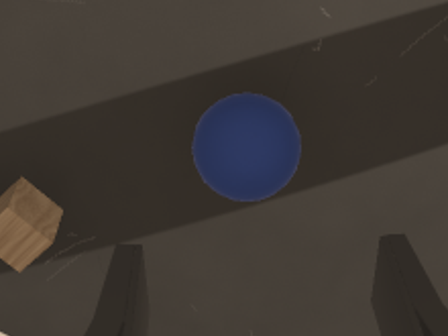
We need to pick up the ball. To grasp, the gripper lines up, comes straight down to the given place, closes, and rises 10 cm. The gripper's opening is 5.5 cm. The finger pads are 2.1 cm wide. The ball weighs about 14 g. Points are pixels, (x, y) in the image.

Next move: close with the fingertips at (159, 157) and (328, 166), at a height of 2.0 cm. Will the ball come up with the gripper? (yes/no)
yes
